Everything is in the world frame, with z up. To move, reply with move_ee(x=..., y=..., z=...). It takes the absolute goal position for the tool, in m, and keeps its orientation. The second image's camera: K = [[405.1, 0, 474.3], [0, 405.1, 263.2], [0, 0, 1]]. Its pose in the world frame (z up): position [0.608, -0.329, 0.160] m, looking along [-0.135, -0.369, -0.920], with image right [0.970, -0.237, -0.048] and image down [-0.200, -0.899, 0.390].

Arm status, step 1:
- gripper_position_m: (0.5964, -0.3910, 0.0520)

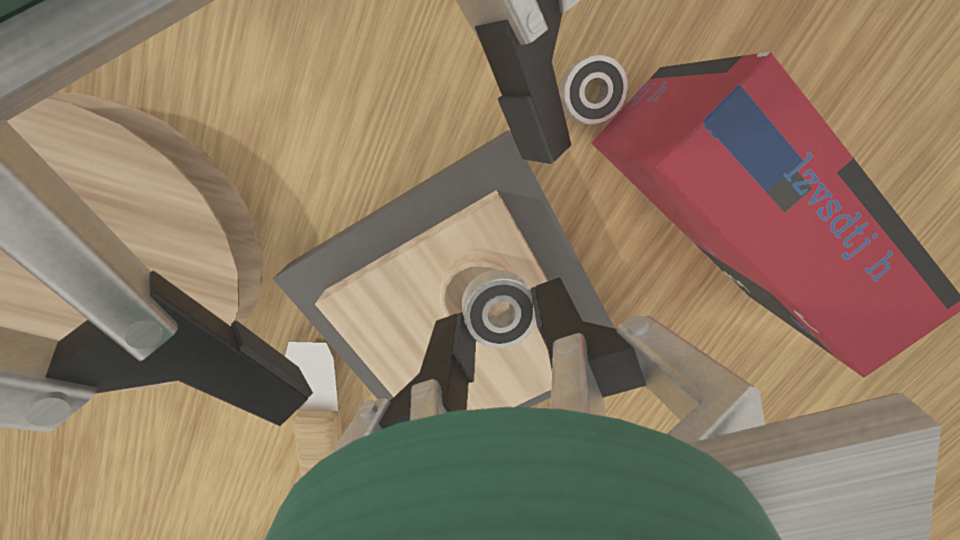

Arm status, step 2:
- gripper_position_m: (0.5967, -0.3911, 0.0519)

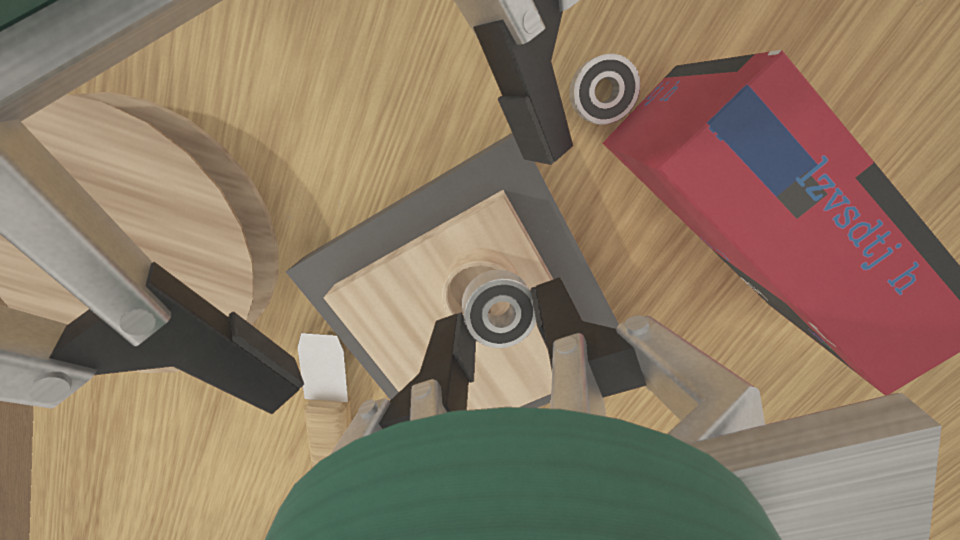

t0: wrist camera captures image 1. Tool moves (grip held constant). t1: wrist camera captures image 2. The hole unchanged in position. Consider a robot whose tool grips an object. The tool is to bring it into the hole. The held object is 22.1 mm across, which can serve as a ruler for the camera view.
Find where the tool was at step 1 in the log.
(0.5964, -0.3910, 0.0520)
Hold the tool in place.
move_ee(x=0.5967, y=-0.3911, z=0.0519)
